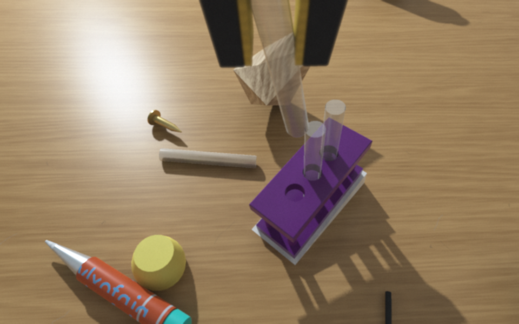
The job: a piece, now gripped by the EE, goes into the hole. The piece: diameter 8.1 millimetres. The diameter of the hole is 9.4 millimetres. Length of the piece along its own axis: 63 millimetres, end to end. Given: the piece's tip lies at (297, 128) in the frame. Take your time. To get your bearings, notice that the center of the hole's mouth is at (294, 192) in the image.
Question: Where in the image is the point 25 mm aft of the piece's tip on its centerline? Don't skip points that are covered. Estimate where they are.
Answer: (287, 84)
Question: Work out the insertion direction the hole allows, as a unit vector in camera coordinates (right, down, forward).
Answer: [0.11, 0.51, 0.85]
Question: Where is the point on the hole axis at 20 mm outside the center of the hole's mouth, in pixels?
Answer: (294, 171)
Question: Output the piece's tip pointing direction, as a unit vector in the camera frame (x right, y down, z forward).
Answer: [0.22, 0.41, 0.88]
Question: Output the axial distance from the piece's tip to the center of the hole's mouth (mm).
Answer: 44
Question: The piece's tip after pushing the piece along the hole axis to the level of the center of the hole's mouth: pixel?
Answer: (298, 184)
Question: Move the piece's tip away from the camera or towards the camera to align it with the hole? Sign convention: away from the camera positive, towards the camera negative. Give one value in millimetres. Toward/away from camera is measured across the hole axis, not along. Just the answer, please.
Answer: -4
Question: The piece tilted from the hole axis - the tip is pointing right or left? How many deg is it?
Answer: 6.2° right
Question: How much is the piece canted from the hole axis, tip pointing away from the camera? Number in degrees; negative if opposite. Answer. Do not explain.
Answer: +6.2
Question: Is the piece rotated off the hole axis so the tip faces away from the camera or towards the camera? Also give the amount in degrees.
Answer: 6.2° away
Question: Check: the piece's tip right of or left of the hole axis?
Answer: Right
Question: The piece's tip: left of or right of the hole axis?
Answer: Right
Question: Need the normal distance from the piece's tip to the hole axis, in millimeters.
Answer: 5
